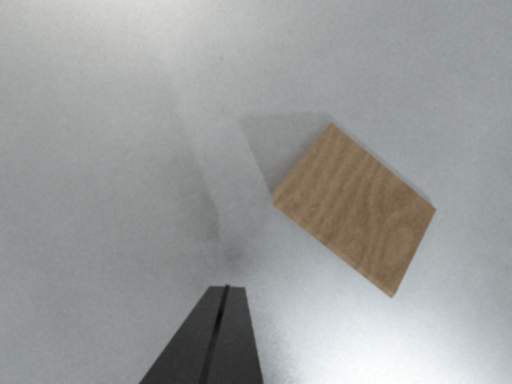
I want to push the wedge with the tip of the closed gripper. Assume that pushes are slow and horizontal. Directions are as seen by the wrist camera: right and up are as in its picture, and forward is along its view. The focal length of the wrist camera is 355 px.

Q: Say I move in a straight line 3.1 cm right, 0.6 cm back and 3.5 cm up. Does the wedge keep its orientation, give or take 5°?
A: No

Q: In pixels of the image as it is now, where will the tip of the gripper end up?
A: (314, 200)
